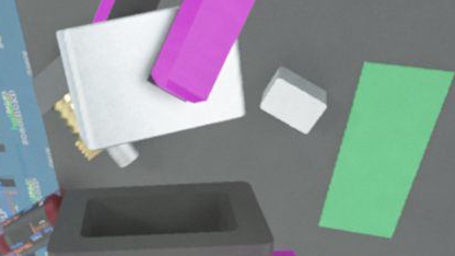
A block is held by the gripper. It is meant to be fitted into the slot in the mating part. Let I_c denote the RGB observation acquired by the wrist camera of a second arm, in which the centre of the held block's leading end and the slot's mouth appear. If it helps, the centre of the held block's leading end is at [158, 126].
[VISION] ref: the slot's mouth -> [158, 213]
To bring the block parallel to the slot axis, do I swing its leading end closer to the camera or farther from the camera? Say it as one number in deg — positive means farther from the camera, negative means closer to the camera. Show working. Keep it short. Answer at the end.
If it were straight, the block would be seen about 74° from end-on
It's seen about 79° from end-on
Its tail end leans 79 - 74 = 5° farther from the camera, so its leading end points closer to the camera
Final answer: 5
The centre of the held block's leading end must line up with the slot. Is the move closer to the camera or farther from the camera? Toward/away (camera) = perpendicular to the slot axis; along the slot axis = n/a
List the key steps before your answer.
Leading end at [158, 126], slot at [158, 213]
Gap along the axis ≈ 20.1 mm
Pushed straight in, it lands at [161, 204]
Its miss has a component of 8.5 px farther from the camera
Scale that way ≈ 1.65 px/mm
Offset = 8.5 / 1.65 = 5.2 mm
Final answer: closer
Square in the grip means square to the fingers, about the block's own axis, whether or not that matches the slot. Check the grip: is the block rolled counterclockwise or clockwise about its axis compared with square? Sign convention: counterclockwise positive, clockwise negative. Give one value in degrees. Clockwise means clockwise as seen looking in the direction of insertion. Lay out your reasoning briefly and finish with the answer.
Across its leading end, its midline runs from [84, 143] to [230, 109]
Square in the fingers, that would run from [90, 146] to [220, 107]
So it's rolled about 17° clockwise
Final answer: -17
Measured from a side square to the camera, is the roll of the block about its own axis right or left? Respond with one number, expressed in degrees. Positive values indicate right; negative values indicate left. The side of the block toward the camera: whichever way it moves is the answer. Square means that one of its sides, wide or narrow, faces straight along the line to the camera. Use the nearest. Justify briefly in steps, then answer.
Across its leading end, its midline runs from [84, 143] to [230, 109]
Square to the camera, that would run from [84, 140] to [234, 111]
So it's rolled about 12° right
Final answer: 12
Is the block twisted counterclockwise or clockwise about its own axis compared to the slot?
counterclockwise
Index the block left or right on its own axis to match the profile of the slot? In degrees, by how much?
left, 13°
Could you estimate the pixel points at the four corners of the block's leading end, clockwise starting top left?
[79, 135], [215, 104], [248, 115], [90, 152]
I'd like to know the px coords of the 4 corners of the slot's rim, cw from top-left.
[88, 198], [226, 191], [239, 230], [78, 238]
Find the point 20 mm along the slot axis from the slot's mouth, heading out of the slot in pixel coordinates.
[154, 133]
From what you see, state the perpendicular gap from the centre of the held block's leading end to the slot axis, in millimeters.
5.3 mm
